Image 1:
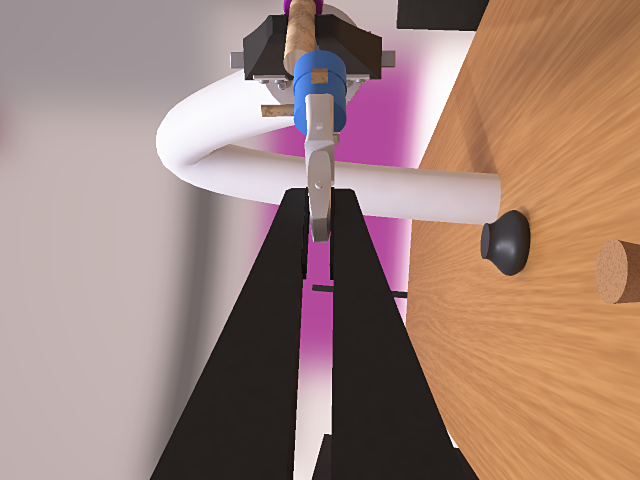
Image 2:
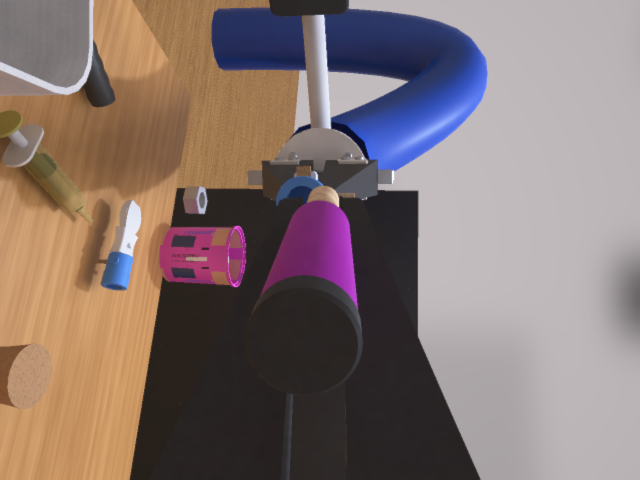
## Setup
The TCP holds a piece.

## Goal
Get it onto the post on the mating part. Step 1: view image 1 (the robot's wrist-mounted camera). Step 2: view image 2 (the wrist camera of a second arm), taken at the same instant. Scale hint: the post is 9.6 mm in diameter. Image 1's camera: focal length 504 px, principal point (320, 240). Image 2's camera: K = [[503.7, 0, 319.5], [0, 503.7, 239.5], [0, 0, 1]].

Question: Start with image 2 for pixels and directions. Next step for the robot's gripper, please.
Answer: Swing the piece's back end 7° toward the top of the picture, pivoting on its leading end. Shift the piece 6.9 mm right and 1.0 mm toward the top of the picture. Then guide it straight on.
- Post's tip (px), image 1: (298, 63)
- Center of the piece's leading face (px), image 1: (320, 71)
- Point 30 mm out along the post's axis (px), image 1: (293, 121)
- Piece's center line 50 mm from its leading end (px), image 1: (320, 197)
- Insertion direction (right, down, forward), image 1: [0.02, -0.77, 0.64]
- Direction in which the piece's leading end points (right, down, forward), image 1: [0.00, -0.84, 0.54]
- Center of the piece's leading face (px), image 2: (302, 202)
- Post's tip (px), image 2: (323, 201)
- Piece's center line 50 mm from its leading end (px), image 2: (308, 194)
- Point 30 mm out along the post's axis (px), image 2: (325, 186)
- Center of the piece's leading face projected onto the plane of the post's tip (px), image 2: (301, 204)
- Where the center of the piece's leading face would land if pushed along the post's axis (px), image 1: (320, 66)
